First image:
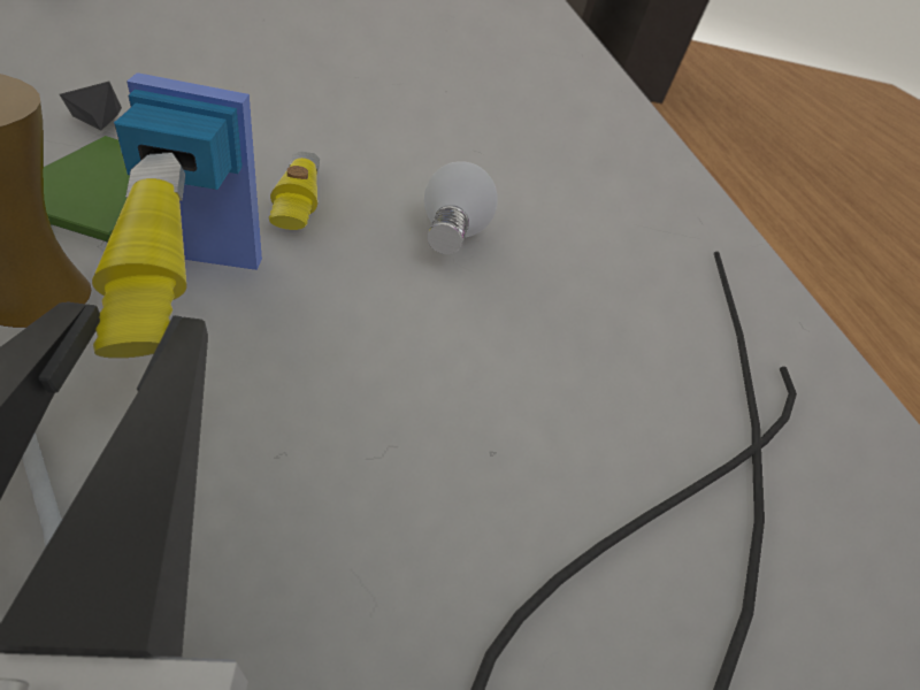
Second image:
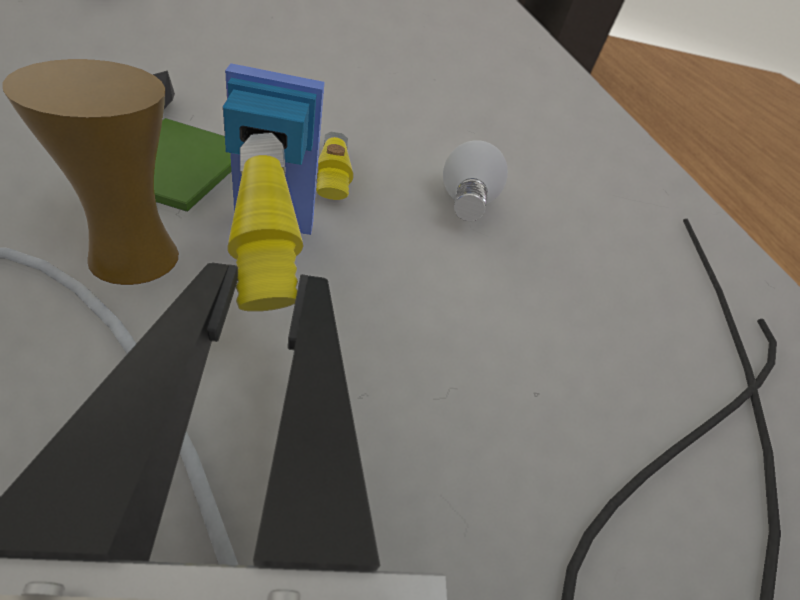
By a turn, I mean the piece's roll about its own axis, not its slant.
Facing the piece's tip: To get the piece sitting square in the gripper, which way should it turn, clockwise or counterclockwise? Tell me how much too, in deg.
10° counterclockwise
